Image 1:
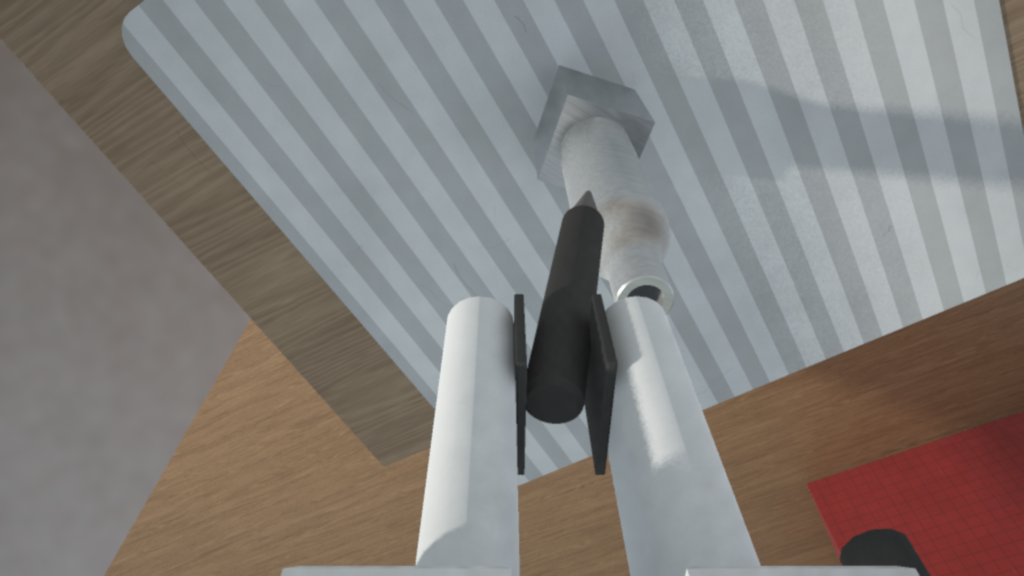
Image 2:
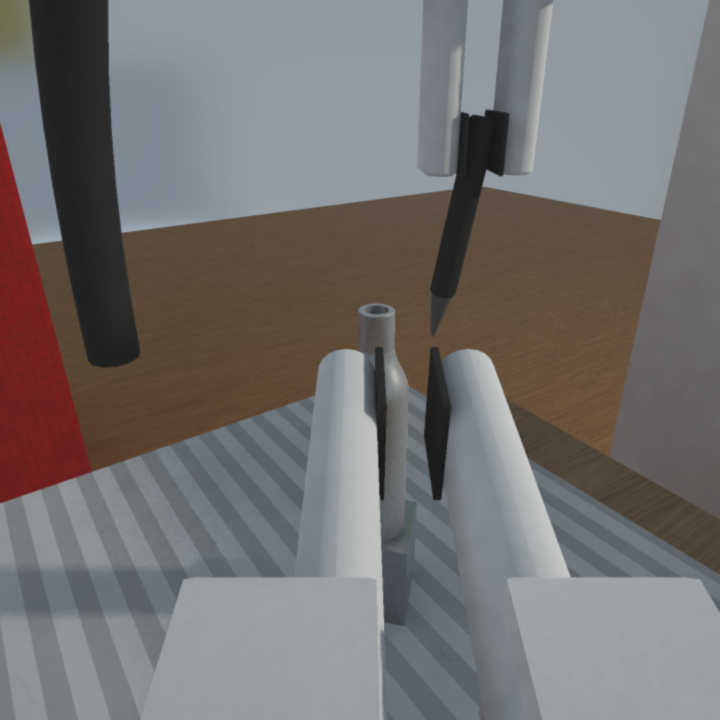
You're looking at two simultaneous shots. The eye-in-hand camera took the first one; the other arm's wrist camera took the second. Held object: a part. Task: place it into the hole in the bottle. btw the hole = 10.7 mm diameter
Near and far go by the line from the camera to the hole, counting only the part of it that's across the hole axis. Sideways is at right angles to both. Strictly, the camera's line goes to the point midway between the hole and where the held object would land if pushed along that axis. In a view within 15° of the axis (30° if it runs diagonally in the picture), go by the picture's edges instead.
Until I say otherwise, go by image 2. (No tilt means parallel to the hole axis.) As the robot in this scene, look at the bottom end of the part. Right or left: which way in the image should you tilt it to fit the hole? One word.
right
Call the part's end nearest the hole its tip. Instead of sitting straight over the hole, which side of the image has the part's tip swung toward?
Left
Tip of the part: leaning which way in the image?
Left
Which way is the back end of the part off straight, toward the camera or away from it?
Away from the camera, by 2°.
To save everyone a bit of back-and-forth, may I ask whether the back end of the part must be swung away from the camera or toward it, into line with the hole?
Toward
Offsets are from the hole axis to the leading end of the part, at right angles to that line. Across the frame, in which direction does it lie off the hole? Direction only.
right
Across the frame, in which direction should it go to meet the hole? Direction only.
left
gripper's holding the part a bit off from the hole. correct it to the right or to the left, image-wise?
to the left
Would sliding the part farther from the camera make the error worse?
No
